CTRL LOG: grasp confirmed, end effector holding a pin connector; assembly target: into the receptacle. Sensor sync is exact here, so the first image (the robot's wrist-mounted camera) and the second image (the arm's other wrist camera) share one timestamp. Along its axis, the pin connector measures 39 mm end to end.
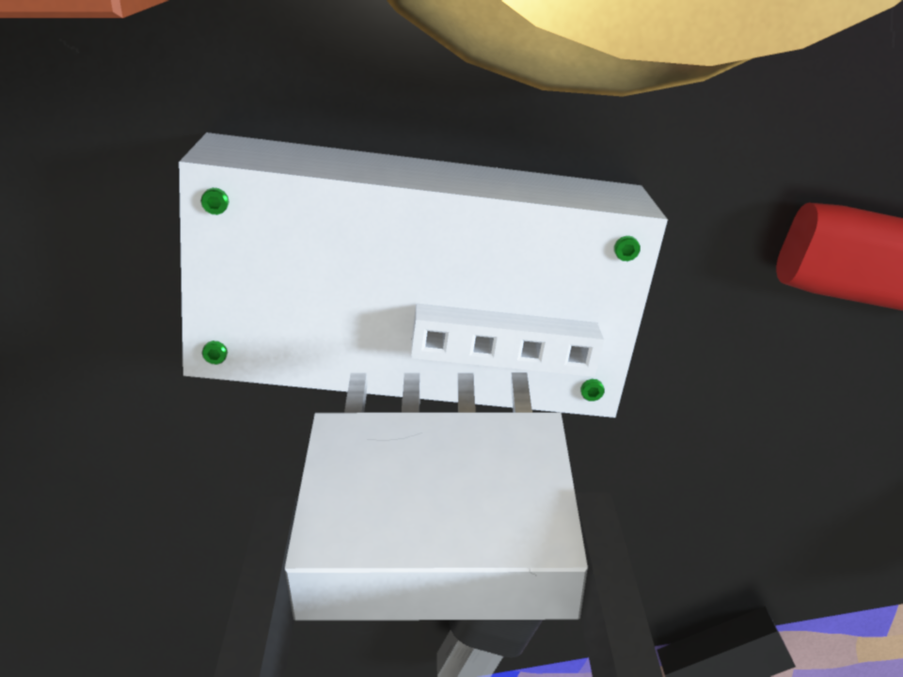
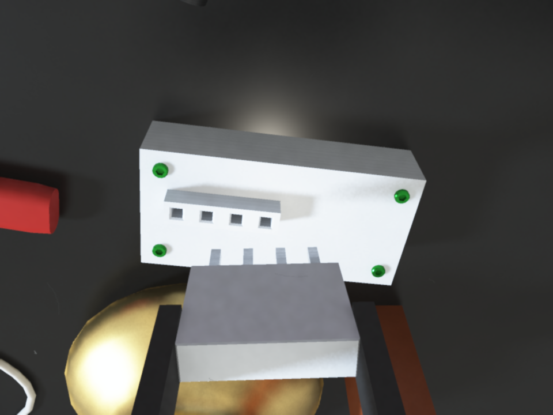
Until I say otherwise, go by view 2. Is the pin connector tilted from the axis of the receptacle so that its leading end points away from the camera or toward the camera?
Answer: Away
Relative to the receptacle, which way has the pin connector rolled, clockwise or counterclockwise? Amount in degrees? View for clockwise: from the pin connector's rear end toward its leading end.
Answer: Counterclockwise, 8°
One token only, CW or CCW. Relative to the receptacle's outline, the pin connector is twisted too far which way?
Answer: CCW
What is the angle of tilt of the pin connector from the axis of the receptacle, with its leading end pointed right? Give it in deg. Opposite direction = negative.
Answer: -1
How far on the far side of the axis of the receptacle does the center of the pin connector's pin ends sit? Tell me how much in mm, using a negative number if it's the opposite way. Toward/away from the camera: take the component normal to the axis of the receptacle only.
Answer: 1
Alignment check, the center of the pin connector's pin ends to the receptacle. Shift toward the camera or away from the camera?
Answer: Toward
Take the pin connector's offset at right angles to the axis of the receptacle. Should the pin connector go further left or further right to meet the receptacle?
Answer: left
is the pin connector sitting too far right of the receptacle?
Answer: yes
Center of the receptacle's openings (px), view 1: (507, 348)
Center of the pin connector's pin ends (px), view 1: (438, 378)
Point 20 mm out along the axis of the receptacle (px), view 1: (519, 415)
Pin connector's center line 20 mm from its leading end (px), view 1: (437, 473)
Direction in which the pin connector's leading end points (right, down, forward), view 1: [-0.01, -0.58, 0.81]
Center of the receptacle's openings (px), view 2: (221, 218)
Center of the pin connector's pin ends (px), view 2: (264, 252)
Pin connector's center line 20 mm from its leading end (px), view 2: (266, 299)
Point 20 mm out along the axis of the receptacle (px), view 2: (215, 266)
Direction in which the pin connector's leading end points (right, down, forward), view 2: [-0.04, -0.43, 0.90]
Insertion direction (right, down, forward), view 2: [-0.02, -0.55, 0.84]
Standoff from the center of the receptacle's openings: 12 mm
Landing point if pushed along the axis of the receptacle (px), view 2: (264, 223)
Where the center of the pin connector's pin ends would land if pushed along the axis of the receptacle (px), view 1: (437, 340)
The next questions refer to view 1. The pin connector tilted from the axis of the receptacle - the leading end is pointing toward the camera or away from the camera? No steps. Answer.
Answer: Toward
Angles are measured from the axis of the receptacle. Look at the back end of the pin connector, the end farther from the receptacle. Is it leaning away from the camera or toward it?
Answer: Away
